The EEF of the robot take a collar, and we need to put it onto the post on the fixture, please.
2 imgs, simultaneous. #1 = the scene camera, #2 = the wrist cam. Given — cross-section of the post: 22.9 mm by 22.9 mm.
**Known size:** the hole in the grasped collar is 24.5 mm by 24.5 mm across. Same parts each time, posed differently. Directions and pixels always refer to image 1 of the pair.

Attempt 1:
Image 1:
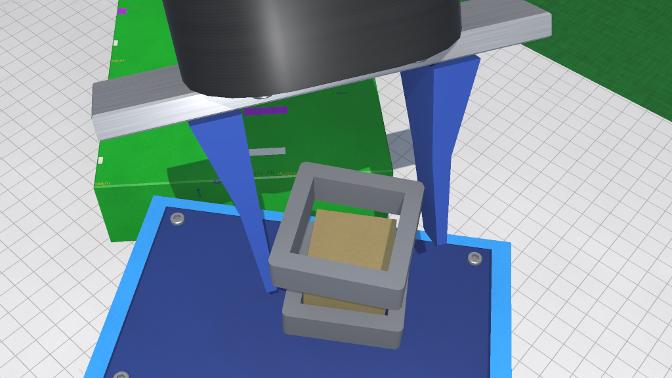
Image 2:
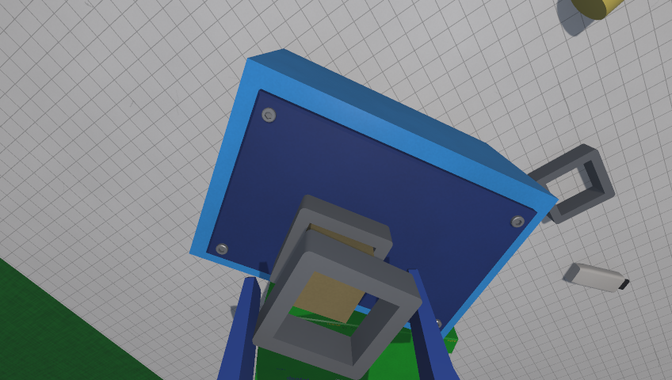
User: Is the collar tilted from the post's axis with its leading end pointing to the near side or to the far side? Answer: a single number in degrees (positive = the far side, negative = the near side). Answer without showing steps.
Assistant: +2
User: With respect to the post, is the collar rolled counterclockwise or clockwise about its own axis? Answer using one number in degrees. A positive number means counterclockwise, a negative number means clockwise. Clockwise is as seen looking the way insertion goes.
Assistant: -5
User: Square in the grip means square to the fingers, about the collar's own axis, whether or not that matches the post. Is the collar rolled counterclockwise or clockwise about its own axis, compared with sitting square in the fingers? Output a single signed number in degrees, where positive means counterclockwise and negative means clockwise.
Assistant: -30
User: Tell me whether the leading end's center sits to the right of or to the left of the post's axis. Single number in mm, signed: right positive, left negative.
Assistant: -0.8
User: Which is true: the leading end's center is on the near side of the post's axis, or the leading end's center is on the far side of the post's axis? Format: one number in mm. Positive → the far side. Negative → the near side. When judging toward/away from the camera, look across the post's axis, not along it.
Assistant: -4.7
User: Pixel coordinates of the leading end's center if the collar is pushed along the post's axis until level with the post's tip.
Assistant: (347, 260)

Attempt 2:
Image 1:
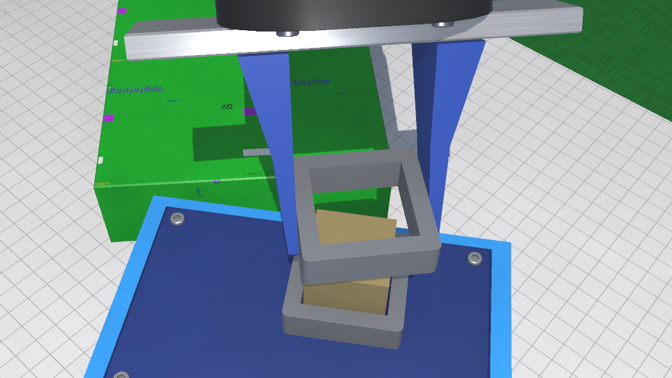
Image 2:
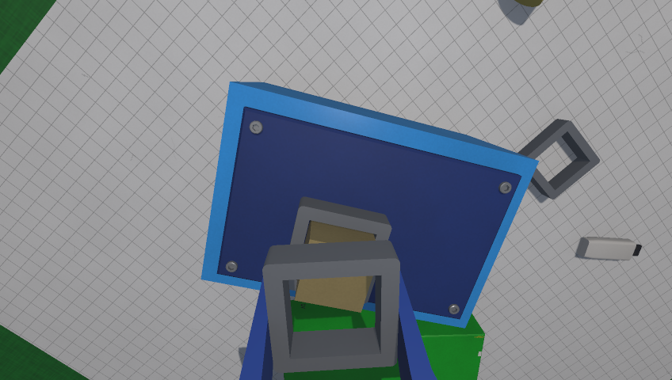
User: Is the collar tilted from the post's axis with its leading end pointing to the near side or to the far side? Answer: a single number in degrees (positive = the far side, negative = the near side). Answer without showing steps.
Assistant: 0
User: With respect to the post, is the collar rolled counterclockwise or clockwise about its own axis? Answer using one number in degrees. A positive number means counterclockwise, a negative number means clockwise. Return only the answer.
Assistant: +16
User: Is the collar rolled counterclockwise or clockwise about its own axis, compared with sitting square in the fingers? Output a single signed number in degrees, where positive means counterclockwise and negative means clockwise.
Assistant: 0
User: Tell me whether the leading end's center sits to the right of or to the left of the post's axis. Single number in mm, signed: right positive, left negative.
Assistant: +1.8
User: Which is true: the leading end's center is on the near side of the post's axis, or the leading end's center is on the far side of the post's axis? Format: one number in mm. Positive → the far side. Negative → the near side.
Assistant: -1.7
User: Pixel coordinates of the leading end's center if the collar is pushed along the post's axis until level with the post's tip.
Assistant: (358, 252)

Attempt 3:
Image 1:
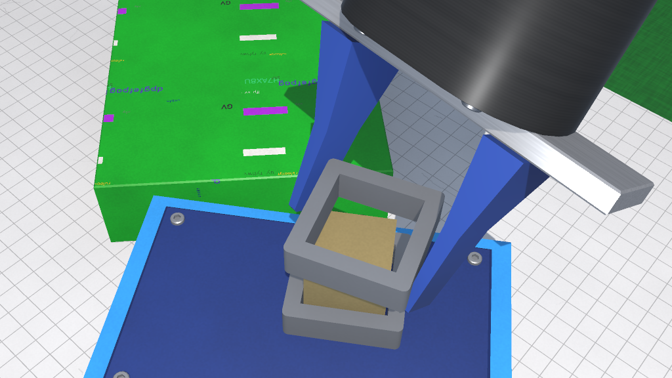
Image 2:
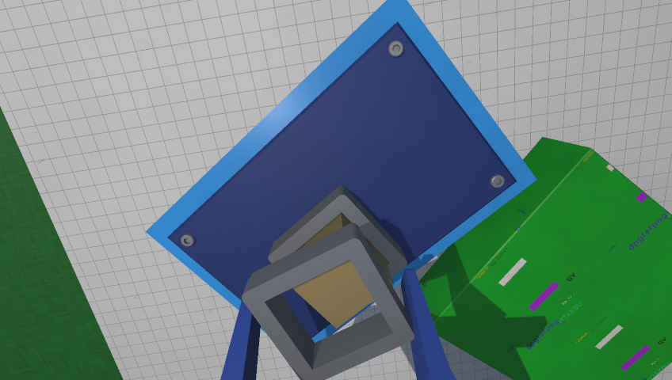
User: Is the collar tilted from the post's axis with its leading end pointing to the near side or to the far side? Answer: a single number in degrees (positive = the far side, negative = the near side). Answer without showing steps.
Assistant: +1
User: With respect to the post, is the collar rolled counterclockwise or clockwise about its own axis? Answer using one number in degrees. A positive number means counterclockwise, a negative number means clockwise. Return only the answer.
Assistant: -13
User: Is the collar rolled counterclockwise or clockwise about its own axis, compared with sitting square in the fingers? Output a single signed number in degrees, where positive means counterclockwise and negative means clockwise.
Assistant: +27
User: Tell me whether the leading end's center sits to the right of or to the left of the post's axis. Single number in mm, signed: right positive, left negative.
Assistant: +3.3
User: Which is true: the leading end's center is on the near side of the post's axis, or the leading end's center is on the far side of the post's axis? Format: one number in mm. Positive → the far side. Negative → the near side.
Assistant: -0.4
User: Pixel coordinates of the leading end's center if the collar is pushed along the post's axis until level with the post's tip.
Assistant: (363, 248)
